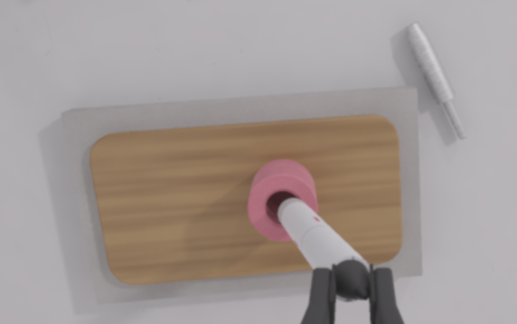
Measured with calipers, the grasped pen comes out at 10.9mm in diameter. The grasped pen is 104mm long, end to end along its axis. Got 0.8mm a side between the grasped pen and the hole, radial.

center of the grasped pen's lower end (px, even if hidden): [292, 213]
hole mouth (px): [282, 208]
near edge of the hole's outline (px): [282, 191]
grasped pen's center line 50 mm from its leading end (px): [318, 242]
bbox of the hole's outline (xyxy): [265, 191, 300, 225]
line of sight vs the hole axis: 15°
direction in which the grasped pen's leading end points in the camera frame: [-0.23, -0.20, 0.95]
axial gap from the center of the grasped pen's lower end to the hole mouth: 1 mm
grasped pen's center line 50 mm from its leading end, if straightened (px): [293, 260]
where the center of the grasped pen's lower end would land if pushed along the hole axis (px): [292, 212]
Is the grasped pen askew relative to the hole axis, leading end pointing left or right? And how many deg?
left, 8°
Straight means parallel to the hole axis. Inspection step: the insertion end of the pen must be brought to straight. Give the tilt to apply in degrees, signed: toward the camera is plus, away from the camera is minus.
6°
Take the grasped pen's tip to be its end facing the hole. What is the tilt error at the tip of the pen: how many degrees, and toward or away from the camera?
6° away from the camera
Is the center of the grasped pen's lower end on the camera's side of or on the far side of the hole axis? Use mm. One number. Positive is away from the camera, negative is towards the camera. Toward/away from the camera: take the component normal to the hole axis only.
1
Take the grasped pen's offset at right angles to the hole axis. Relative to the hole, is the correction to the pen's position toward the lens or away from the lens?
Toward the lens
